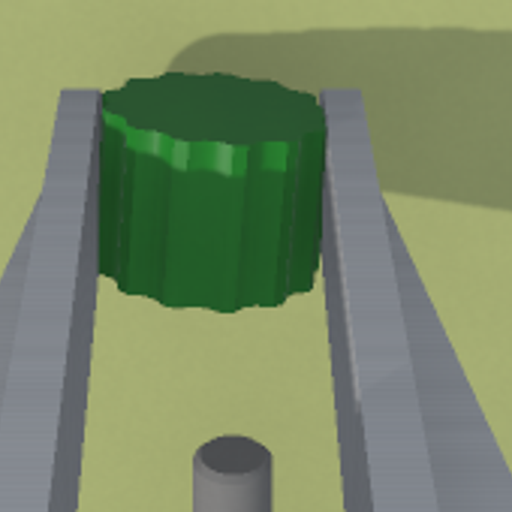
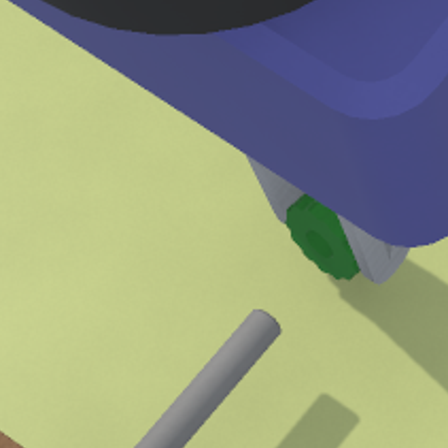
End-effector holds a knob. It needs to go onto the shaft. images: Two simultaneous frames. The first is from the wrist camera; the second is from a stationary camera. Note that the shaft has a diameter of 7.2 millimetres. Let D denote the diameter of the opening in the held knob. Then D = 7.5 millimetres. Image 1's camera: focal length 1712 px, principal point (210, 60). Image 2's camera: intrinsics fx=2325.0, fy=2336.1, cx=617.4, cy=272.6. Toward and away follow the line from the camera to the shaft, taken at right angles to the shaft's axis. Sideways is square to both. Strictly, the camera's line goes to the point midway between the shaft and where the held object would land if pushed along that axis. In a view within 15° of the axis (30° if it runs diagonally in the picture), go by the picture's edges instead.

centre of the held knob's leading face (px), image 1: (205, 264)
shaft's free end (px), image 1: (232, 454)
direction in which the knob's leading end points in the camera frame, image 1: [-0.07, 0.96, 0.28]
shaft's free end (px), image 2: (269, 319)
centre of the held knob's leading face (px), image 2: (319, 244)
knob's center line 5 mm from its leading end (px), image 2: (335, 228)
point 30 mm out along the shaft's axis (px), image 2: (361, 211)
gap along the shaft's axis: 19.2 mm
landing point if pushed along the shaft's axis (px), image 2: (259, 313)
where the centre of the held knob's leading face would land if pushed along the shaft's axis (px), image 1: (205, 452)
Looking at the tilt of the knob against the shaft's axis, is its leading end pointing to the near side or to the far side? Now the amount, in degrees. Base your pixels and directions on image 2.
near side, 4°
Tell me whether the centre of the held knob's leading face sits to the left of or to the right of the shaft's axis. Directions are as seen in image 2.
left
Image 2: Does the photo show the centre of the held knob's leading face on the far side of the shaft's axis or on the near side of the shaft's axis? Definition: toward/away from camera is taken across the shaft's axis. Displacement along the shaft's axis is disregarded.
far side
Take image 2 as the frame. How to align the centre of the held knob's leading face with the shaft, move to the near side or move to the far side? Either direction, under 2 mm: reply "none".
none
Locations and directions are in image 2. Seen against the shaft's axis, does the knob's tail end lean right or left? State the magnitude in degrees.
right, 6°
